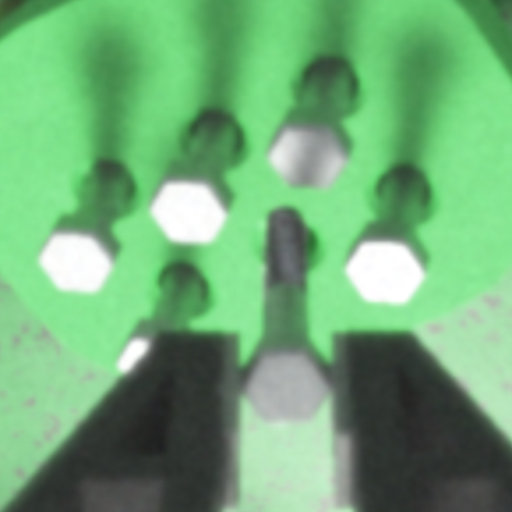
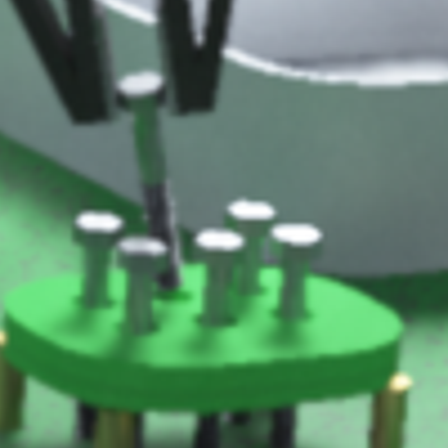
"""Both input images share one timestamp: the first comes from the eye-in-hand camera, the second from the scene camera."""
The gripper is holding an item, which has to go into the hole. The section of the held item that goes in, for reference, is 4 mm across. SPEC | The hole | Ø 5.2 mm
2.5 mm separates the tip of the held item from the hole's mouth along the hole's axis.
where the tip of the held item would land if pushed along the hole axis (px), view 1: (289,208)
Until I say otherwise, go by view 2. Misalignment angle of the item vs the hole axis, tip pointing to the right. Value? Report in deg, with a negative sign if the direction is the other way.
11
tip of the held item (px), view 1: (284,224)
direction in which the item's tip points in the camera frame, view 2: [0.16, 0.93, 0.34]
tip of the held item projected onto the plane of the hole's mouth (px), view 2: (168,303)
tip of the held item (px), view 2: (169,286)
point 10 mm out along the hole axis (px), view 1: (269,311)
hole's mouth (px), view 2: (170,295)
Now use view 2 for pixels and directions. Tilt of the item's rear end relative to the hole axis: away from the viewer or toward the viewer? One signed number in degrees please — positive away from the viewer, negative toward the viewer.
-11
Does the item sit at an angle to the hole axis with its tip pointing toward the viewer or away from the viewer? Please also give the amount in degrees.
away, 11°
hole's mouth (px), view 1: (289,244)
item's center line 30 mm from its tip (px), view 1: (286,383)
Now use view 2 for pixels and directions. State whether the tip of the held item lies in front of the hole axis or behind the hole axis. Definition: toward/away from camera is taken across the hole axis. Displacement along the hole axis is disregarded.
in front
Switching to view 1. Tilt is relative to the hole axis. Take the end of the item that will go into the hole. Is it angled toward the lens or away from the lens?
Away from the lens
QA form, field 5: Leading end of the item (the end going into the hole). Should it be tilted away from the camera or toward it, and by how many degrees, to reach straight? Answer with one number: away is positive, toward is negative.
-14°
